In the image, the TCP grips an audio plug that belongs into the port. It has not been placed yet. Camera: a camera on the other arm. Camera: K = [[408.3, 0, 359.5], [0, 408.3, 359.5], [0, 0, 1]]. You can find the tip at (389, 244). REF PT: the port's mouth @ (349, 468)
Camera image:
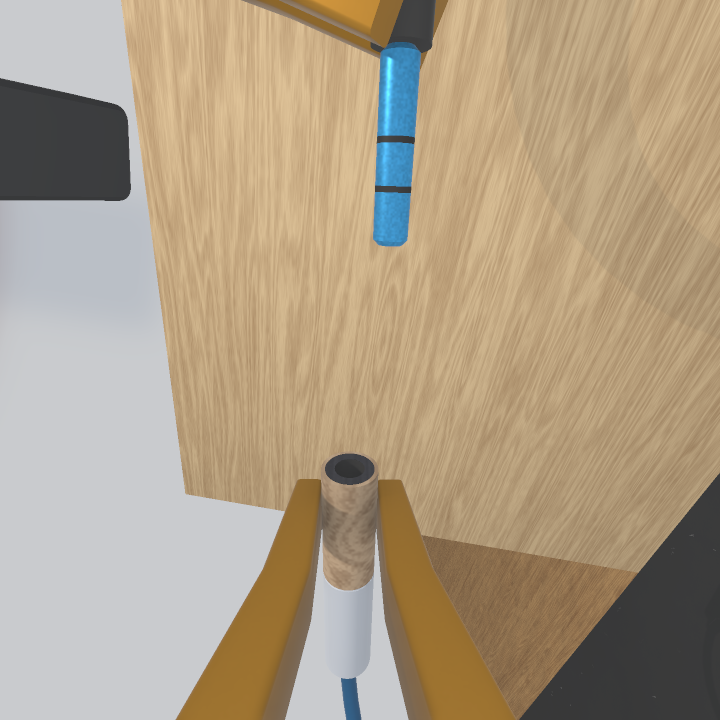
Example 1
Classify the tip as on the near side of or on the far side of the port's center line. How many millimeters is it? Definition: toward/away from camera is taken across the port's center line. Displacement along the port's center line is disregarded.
Far side, 1.4 mm

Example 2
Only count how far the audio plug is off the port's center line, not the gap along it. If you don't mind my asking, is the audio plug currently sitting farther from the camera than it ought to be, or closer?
farther

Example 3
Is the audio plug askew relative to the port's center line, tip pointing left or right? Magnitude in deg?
Left, 1 deg

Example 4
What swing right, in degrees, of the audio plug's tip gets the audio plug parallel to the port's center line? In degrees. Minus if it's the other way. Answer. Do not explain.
+1

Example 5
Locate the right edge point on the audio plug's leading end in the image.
(401, 245)

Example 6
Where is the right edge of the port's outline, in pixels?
(364, 468)

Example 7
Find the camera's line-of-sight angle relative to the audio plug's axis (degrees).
82 deg

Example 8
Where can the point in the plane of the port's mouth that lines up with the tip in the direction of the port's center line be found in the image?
(379, 465)

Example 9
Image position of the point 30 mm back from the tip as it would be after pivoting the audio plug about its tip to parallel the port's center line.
(398, 47)
